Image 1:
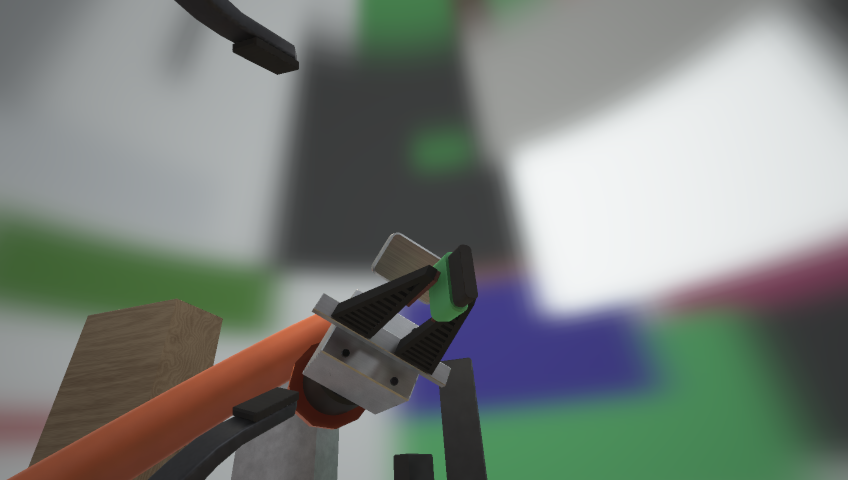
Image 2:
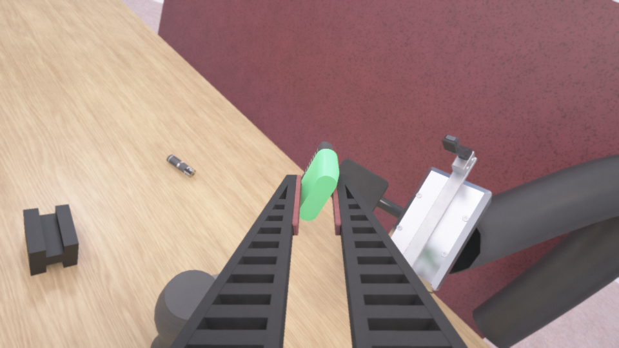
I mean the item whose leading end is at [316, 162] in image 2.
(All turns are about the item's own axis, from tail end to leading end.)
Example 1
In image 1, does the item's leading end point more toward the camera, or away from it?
Toward
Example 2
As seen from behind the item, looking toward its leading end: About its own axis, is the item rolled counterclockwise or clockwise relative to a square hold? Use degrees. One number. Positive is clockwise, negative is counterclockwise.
27
